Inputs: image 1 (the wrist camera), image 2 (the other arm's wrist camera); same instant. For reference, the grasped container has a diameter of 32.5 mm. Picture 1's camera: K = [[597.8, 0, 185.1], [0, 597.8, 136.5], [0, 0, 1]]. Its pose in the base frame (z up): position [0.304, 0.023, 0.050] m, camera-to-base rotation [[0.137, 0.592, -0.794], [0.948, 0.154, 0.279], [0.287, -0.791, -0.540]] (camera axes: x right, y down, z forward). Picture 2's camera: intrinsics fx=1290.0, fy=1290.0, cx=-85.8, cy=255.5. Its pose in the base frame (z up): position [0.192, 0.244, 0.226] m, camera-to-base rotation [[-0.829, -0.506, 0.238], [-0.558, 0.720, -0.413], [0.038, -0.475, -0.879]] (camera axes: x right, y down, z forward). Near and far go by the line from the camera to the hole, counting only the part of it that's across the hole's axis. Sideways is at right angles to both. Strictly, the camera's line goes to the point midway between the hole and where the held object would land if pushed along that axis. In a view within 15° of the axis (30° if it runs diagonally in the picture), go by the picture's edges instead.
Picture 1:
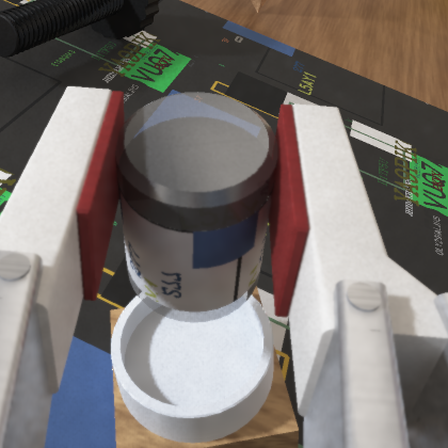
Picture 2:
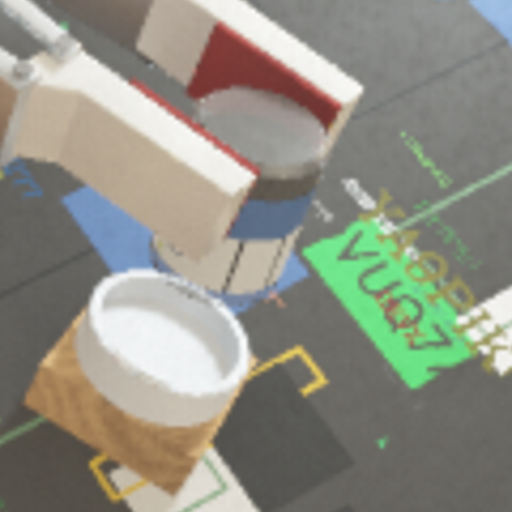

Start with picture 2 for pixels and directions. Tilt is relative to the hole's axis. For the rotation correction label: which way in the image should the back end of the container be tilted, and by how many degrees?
Right, 7°
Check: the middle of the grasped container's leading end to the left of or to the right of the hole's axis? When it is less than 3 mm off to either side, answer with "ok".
ok
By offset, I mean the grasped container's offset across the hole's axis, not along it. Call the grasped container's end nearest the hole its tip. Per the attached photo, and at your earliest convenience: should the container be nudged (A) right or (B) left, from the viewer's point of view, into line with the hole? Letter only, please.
B
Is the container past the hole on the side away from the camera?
No
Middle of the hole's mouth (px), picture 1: (191, 337)
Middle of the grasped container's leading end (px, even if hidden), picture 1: (193, 267)
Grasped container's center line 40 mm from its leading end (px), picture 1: (196, 153)
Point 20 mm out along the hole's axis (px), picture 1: (185, 290)
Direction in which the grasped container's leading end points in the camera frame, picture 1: [0.00, 0.73, 0.69]
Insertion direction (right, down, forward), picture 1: [0.08, 0.79, 0.60]
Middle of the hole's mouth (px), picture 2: (170, 329)
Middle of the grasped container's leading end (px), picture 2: (211, 266)
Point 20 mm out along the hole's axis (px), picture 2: (200, 277)
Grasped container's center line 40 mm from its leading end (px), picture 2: (257, 140)
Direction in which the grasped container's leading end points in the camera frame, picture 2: [-0.11, 0.73, 0.68]
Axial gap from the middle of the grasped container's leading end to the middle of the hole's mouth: 26.9 mm
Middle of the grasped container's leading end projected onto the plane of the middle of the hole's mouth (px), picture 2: (171, 337)
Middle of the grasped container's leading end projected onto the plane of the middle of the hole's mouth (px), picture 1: (201, 331)
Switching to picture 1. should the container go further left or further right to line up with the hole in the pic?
further left
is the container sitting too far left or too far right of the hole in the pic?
too far right
